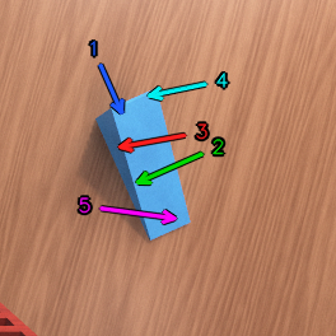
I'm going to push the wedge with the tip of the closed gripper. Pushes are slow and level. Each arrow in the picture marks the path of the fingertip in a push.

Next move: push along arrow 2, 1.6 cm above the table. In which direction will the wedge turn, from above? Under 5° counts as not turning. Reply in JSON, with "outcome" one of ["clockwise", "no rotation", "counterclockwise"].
{"outcome": "clockwise"}
